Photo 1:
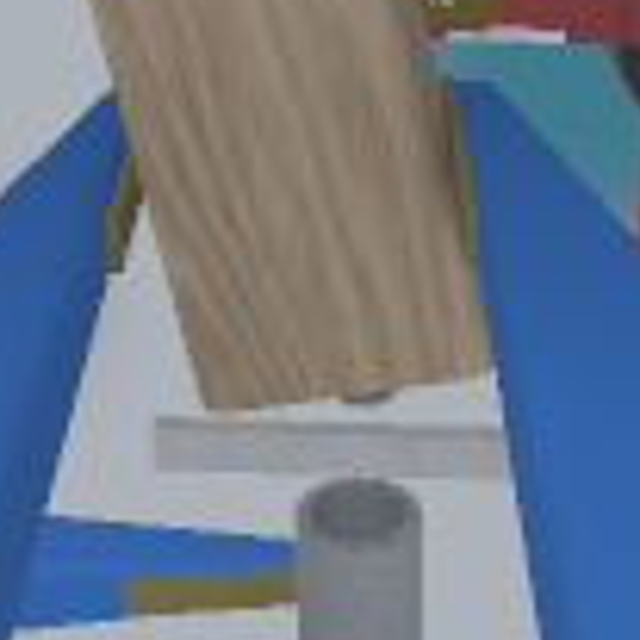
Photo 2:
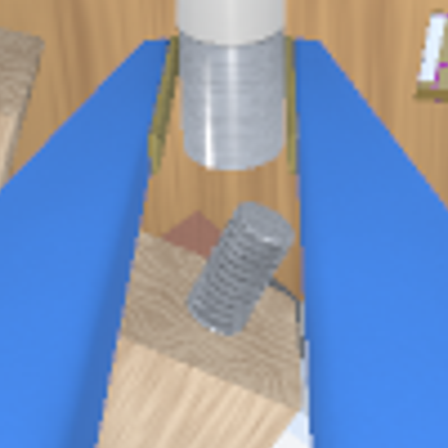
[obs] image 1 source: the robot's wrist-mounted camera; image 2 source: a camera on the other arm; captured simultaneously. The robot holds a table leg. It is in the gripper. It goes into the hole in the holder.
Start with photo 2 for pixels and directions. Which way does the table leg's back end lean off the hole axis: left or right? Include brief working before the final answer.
Tip at (266, 221)
30 mm back along its center line: (178, 377)
If it were straight, that would be at (267, 373)
The difference has a component of 88.1 px left
At about 6.39 px/mm, that's 88.1 / 6.39 = 13.8 mm
Its back end leans asin(13.8 / 30) = 27° that way, so its tip points right
Answer: Left
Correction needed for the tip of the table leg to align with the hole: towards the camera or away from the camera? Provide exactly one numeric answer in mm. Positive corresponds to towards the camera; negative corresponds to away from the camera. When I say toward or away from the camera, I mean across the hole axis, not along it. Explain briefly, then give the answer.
Photo 2: tip at (266, 221), hole at (233, 141)
Photo 1: tip at (368, 371), hole at (357, 512)
Let g be the gap along the axis, d the offset away from photo 2's camera, and s the offset to the right in photo 2
s ≈ 4.6 mm
In photo 2 it looks 11.8 mm out along the axis: 0.84 g - 0.55 d + 0.01 s = 11.8
In photo 1 it looks 1.5 mm across the axis (right is positive): 1.0 d + 0.04 s = 1.5
Solving: g = 14.9 mm, d = 1.3 mm
Answer: +1.3
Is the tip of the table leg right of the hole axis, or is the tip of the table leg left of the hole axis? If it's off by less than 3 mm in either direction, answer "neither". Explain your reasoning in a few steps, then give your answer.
Tip at (266, 221), hole at (233, 141)
Gap along the axis ≈ 14.8 mm
Pushed straight in, it lands at (266, 135)
Its miss has a component of 32.9 px right
Scale that way ≈ 7.13 px/mm
Offset = 32.9 / 7.13 = 4.6 mm
Answer: Right
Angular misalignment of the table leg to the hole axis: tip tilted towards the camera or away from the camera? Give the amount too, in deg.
9° away
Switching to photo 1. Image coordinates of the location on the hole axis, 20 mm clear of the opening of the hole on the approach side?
(354, 348)
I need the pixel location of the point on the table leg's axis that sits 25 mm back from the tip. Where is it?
(328, 229)
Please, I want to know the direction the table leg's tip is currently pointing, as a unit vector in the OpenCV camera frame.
[0.17, 0.73, 0.66]
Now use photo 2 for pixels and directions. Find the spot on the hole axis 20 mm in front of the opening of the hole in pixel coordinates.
(235, 255)
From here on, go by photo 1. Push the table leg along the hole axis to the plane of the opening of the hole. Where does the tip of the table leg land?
(370, 488)
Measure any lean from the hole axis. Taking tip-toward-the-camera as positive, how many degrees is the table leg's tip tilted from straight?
-27 degrees
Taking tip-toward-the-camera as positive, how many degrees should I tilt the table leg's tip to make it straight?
27 degrees
